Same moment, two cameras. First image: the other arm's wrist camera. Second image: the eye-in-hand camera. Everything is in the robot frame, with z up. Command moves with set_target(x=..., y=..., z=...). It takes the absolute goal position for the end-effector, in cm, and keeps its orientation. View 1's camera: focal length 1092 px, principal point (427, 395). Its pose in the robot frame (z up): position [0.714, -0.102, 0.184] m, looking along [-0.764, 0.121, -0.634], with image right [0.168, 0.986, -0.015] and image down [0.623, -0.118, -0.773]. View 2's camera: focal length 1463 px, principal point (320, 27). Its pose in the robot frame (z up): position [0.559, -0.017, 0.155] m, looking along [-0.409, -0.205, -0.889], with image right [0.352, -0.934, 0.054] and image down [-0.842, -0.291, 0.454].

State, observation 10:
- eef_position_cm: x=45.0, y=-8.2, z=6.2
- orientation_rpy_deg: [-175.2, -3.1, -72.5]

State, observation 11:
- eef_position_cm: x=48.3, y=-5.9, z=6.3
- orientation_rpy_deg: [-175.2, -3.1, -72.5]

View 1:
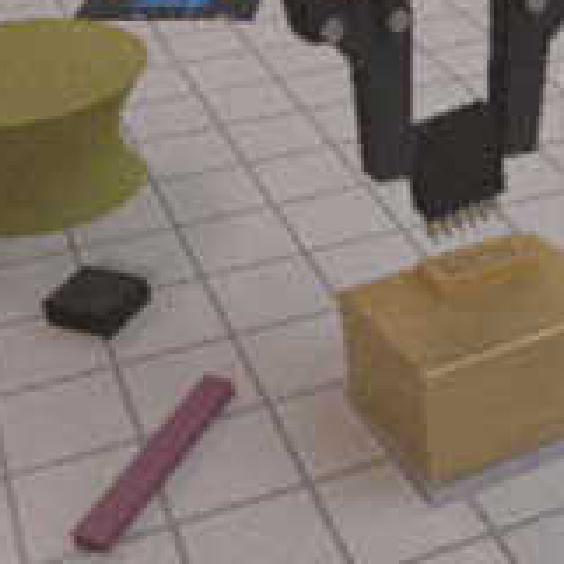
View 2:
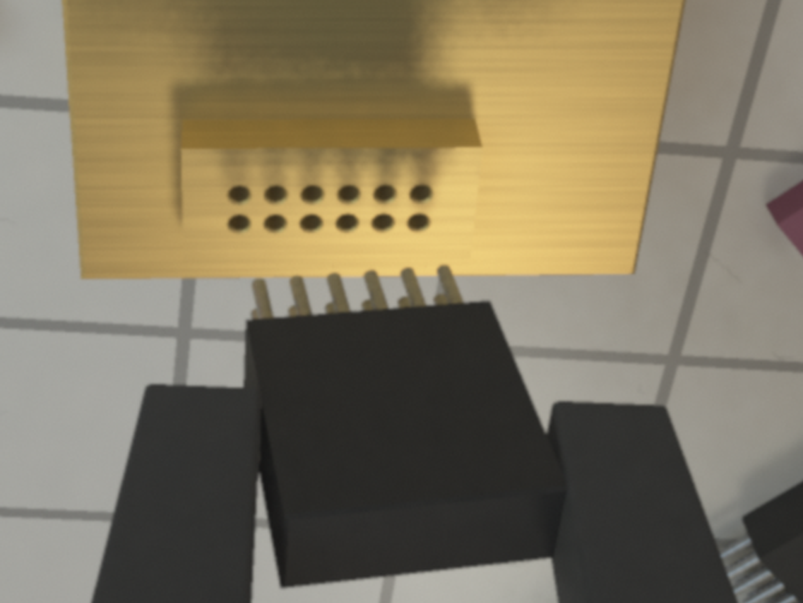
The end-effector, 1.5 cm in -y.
set_target(x=48.3, y=-7.4, z=6.3)
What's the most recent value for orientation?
[-175.2, -3.1, -72.5]
